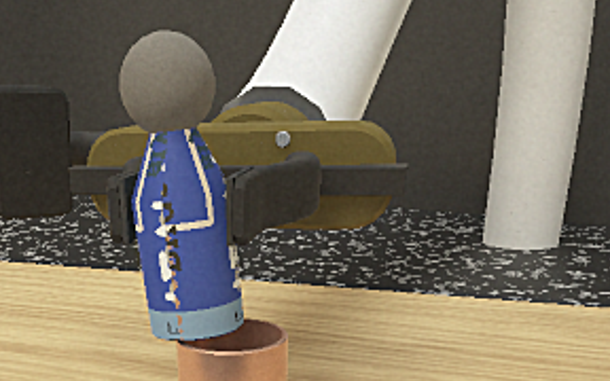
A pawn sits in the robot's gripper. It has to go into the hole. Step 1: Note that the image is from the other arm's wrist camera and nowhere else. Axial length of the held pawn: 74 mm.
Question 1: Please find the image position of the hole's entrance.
[231, 334]
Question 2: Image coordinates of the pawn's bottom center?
[198, 327]
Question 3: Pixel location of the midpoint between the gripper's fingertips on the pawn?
[175, 212]
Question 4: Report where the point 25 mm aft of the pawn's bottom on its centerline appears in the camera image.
[186, 237]
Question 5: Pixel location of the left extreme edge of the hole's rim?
[180, 335]
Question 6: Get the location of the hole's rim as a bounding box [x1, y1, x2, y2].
[181, 319, 283, 351]
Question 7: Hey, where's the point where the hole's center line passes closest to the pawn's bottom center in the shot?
[231, 329]
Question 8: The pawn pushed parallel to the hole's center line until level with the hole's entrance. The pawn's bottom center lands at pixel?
[198, 332]
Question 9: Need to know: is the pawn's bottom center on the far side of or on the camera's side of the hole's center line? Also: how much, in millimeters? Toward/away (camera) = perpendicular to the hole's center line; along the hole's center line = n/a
2.8 mm to the far side
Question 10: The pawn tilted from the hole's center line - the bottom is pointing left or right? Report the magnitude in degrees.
5 degrees right
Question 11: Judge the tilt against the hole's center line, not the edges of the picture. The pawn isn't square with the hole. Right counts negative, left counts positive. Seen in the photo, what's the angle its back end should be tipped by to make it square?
-5°
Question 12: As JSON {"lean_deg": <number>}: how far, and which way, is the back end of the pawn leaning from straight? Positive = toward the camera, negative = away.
{"lean_deg": -2}
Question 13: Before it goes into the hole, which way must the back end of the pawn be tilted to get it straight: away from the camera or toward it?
The back end must be tilted 2° toward the camera.
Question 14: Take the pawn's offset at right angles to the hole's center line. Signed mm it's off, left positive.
9.6 mm
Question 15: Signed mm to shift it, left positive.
-9.6 mm
